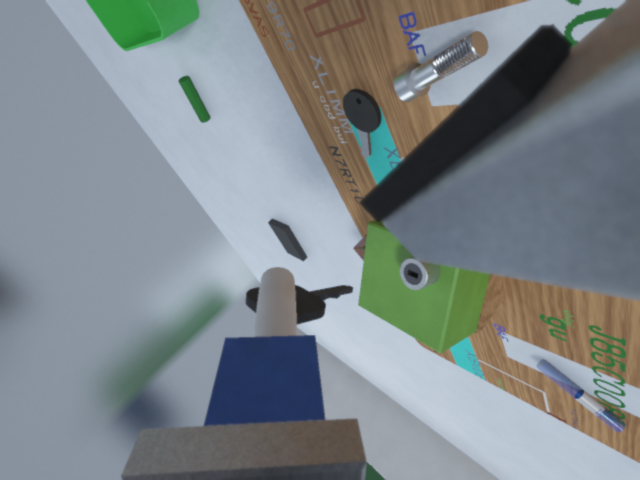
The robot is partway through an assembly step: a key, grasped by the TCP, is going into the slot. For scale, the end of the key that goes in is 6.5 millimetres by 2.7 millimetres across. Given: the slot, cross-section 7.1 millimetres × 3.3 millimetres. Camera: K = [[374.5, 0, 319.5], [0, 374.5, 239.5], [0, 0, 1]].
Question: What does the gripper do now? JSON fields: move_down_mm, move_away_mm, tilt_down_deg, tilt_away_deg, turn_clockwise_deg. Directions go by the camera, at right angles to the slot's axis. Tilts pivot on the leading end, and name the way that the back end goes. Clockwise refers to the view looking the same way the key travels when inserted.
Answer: {"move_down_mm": 2.8, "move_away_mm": 2.3, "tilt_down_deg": 5, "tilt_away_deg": 3, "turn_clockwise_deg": 0}
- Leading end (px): (351, 289)
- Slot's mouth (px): (412, 274)
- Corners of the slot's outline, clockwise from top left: (408, 269), (418, 273), (417, 279), (407, 274)
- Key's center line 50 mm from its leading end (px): (260, 308)
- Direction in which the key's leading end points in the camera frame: [0.75, -0.06, 0.66]
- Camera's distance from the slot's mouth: 21.4 cm
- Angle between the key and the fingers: 55°
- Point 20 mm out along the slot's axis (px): (389, 282)
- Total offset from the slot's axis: 3.7 mm
